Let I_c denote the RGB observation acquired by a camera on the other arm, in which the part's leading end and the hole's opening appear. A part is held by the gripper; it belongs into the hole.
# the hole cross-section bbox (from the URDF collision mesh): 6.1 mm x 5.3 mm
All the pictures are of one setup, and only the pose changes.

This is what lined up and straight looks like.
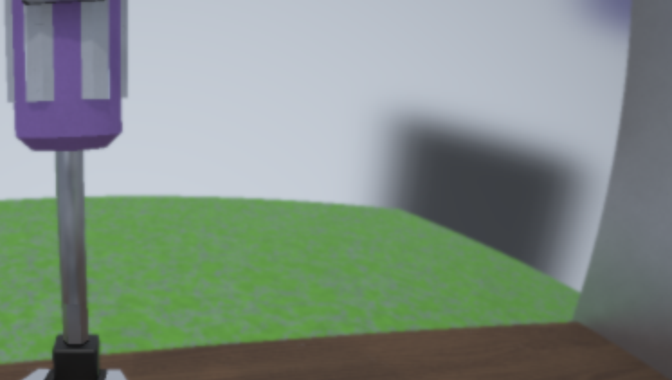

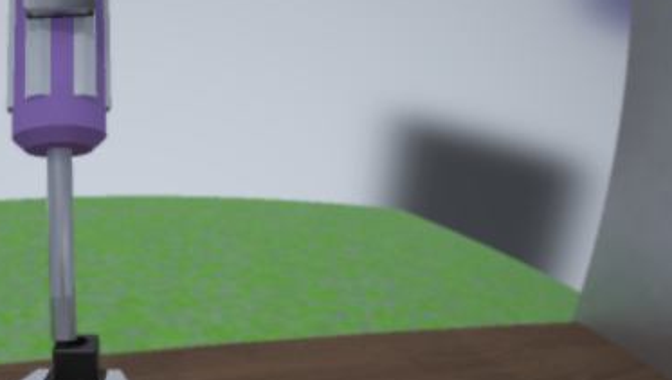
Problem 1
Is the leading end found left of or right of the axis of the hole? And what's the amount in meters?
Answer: left, 0.0028 m

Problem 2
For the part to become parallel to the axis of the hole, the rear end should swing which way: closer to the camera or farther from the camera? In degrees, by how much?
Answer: closer, 19 degrees

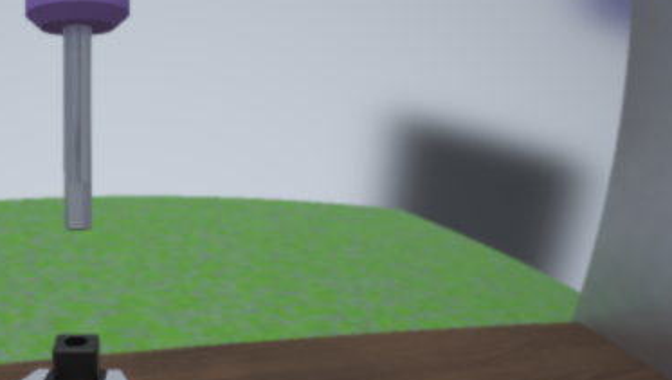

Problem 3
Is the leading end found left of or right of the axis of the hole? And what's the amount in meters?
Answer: right, 0.0014 m

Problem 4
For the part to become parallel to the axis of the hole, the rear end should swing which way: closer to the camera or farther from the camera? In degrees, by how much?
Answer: closer, 7 degrees

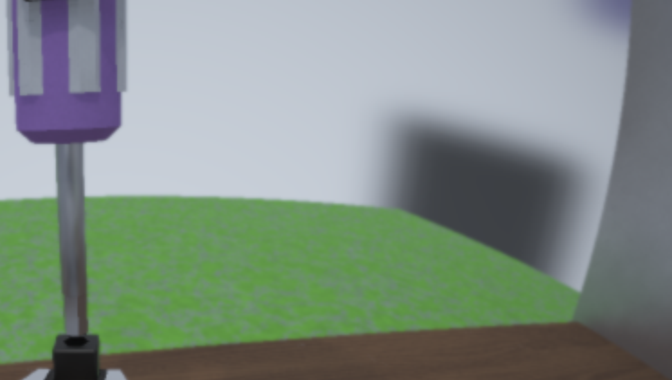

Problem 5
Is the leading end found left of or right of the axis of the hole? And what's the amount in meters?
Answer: right, 0.0001 m

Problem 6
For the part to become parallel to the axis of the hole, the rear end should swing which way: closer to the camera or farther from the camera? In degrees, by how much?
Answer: 0 degrees

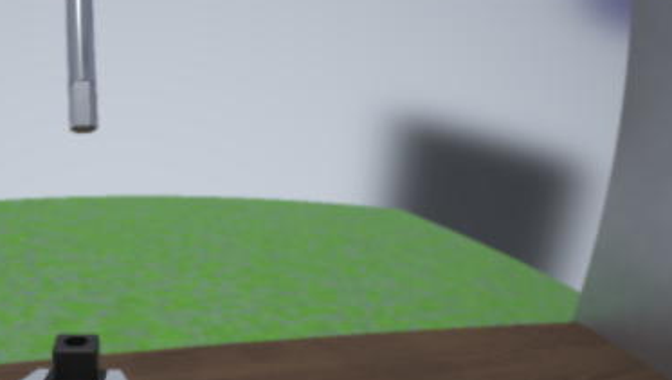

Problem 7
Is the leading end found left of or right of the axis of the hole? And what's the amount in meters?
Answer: right, 0.0031 m

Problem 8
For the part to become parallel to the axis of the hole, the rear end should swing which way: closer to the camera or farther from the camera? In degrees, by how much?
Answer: closer, 21 degrees

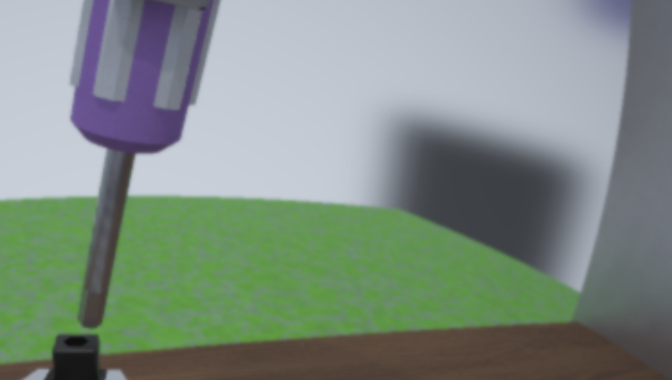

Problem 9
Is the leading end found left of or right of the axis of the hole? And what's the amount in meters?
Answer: right, 0.0032 m

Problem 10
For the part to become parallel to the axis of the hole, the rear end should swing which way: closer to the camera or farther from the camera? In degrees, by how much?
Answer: farther, 12 degrees

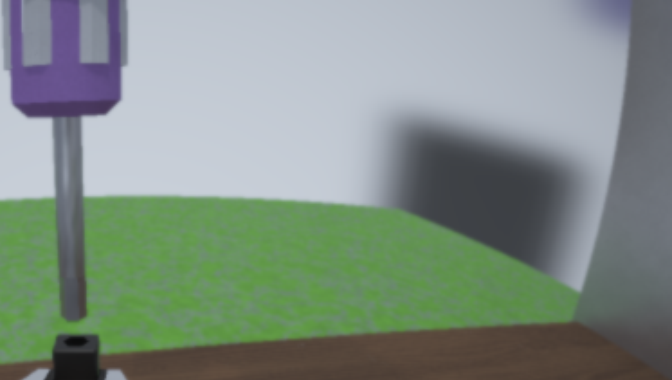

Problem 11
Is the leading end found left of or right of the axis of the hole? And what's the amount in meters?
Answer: left, 0.0002 m

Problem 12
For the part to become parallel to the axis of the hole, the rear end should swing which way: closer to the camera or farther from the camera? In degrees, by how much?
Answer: 0 degrees
